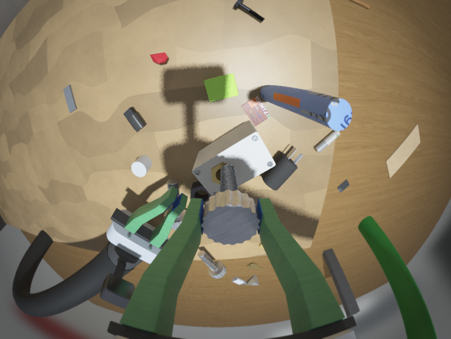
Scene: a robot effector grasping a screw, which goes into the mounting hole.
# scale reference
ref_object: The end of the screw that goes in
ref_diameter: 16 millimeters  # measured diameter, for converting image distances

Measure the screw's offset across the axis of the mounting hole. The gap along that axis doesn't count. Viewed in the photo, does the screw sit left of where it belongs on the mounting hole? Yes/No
No
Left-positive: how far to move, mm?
5.1 mm
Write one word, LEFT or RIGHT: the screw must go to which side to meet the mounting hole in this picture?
LEFT
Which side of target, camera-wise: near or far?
Near.
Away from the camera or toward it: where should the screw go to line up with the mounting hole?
Away from it
